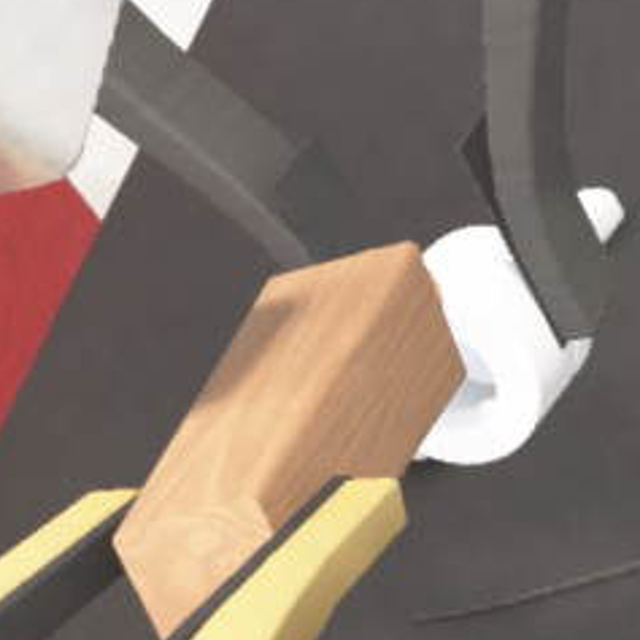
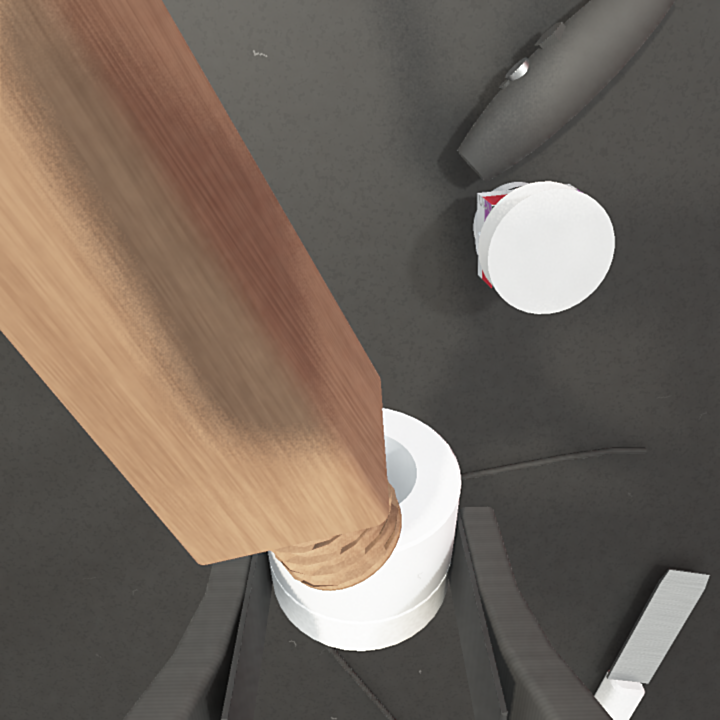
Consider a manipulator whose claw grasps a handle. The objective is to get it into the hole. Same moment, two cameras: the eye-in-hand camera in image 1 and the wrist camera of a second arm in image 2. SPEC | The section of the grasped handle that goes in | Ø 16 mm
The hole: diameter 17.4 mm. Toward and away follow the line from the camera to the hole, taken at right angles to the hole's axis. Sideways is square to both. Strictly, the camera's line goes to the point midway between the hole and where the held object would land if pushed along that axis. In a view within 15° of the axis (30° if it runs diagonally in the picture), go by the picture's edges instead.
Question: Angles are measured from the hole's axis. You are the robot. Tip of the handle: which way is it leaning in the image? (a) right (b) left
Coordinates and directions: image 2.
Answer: a

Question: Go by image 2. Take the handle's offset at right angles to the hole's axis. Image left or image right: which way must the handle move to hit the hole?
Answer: Image right

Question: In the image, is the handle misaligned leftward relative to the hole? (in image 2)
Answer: Yes

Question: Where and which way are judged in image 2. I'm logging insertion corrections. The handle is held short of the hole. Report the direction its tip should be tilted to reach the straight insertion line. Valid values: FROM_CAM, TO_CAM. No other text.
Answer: TO_CAM

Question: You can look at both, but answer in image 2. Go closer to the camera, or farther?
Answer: Farther.

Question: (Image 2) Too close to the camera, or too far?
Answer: Too close.

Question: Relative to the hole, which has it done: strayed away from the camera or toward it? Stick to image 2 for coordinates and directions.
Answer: toward
